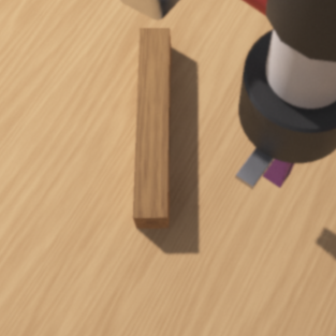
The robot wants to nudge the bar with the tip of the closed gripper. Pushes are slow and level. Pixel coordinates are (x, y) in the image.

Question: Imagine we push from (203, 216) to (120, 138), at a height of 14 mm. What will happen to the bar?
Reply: It slides, and turns clockwise by about 35° (seen from above).
